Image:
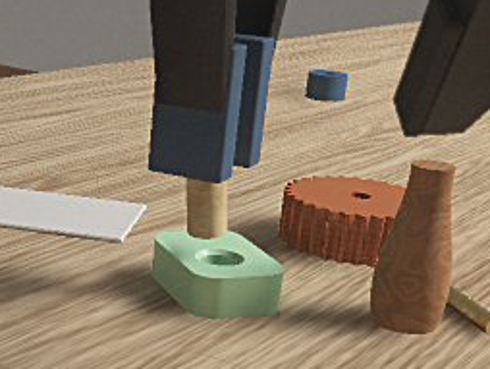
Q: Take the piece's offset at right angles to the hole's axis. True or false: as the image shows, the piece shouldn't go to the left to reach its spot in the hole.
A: True
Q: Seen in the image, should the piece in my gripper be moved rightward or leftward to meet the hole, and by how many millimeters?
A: Rightward, 4.6 mm
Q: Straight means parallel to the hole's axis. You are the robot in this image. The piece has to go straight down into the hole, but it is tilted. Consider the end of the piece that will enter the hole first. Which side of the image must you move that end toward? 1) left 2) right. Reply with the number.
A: 1
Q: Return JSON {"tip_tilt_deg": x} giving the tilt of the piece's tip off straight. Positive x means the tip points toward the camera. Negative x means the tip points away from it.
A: {"tip_tilt_deg": -6}
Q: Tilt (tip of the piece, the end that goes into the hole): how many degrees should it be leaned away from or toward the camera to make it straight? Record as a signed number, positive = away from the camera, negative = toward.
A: -6°
